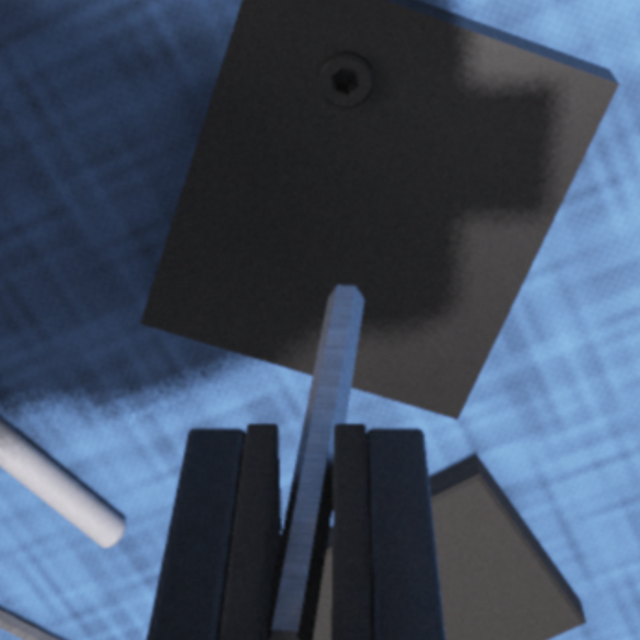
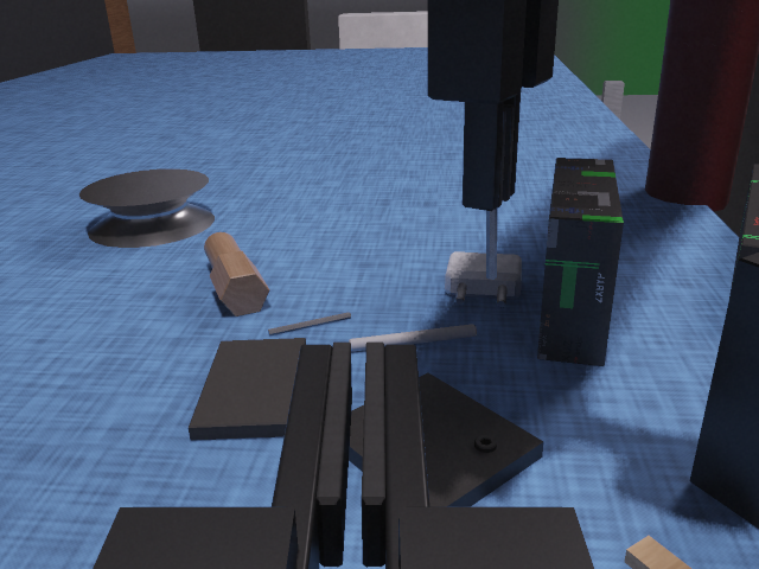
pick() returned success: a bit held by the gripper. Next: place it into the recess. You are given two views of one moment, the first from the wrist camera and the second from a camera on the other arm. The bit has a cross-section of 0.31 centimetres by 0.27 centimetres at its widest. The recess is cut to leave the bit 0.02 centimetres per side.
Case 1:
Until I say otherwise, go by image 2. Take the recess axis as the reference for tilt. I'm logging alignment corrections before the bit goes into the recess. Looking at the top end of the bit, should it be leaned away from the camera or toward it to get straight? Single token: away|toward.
toward

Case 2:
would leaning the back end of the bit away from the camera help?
no

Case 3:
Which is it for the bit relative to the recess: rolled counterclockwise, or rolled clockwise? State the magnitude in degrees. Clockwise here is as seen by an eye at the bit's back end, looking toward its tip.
20° counterclockwise

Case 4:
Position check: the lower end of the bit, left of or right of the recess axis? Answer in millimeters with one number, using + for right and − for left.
-0.5

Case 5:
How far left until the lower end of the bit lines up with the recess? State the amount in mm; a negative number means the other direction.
-0.5

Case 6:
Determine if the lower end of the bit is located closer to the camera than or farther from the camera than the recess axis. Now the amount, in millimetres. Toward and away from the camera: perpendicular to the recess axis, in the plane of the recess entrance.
0.2 mm farther
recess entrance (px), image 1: [346, 82]
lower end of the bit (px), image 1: [346, 297]
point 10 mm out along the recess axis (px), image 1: [346, 108]
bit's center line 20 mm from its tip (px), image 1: [320, 445]
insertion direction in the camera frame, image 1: [0.00, -0.48, 0.88]
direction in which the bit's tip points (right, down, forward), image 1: [0.09, -0.54, 0.83]
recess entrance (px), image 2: [485, 441]
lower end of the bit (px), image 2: [491, 278]
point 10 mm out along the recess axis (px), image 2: [486, 416]
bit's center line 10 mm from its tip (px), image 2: [491, 244]
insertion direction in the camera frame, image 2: [0.03, 0.90, 0.43]
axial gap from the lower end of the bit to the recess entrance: 58.2 mm
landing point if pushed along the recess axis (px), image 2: [484, 440]
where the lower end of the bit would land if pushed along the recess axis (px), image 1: [345, 87]

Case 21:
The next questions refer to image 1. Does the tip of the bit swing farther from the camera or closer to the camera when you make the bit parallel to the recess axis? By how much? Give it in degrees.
4° farther

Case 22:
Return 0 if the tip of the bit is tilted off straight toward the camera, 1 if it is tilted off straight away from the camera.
0
